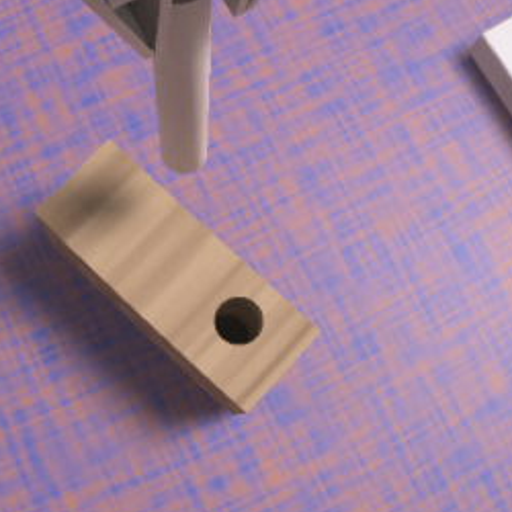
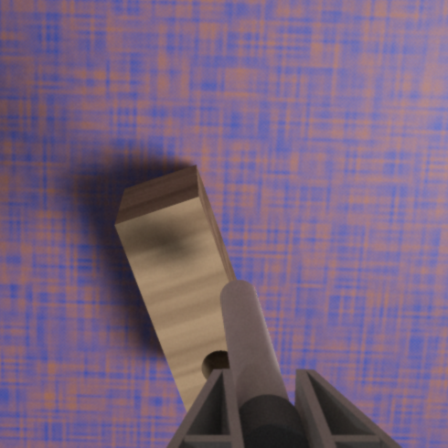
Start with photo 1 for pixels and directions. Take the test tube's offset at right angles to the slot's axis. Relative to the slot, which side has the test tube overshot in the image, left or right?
Left
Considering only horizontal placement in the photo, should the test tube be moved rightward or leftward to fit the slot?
It should be moved rightward.
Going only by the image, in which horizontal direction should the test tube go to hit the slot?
Rightward
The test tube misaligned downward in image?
No
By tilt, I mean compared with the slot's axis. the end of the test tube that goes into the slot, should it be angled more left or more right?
left
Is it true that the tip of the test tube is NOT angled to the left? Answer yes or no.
yes
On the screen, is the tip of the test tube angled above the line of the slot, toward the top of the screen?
No
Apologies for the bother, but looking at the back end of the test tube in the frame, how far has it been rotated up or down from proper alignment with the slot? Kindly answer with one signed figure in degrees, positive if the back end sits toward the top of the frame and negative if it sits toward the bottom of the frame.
+4°
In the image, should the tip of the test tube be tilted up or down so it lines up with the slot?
up
